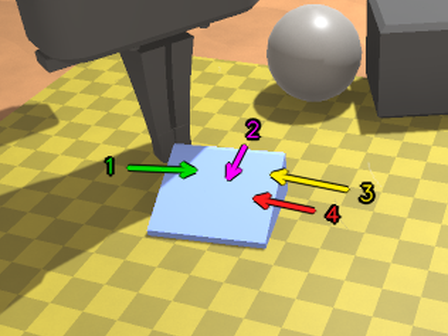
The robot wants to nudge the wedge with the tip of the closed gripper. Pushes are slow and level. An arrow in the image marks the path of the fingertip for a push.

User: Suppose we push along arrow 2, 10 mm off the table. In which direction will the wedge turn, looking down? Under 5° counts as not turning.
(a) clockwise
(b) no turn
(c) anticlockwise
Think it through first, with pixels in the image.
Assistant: The push goes from (244, 146) to (228, 177).
In the image, it goes mostly down.
The center of mass is at (222, 192). Projected to the push's height, it's at (221, 188).
The push's line passes through the center of mass.
Pushing down, through the center of mass, slides it with almost no turn.
Answer: b
